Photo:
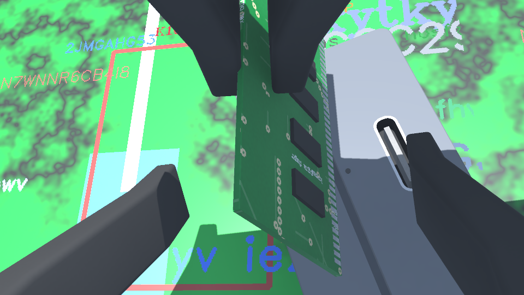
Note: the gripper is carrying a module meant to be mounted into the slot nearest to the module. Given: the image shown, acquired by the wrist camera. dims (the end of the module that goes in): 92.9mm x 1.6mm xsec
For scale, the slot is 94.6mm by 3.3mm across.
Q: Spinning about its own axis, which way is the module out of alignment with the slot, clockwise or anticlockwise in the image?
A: It's out clockwise.

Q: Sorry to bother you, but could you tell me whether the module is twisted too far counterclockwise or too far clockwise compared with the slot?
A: Clockwise

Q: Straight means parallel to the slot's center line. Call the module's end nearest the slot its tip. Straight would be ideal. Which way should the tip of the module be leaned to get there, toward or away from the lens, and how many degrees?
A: Away from the lens, 8°

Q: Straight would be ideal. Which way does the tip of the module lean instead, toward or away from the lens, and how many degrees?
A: Toward the lens, 8°

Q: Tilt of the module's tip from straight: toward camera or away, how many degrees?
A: Toward, 8°

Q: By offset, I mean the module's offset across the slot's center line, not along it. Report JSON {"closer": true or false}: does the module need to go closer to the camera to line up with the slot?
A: {"closer": false}

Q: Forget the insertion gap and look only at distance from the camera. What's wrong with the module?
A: Too close to the camera.

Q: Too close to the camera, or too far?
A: Too close.

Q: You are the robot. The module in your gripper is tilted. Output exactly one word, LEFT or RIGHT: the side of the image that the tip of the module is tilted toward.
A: RIGHT

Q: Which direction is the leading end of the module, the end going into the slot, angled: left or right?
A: right
